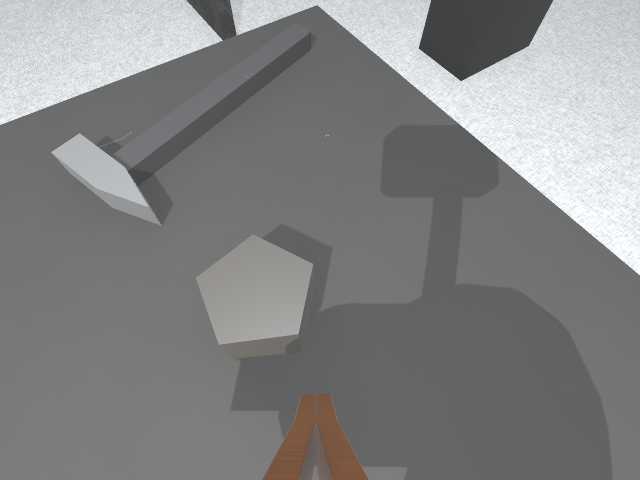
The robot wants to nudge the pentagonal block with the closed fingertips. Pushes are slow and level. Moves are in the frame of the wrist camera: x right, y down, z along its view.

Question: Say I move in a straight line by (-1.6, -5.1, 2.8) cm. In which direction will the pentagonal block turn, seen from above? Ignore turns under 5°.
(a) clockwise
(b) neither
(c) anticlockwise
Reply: c
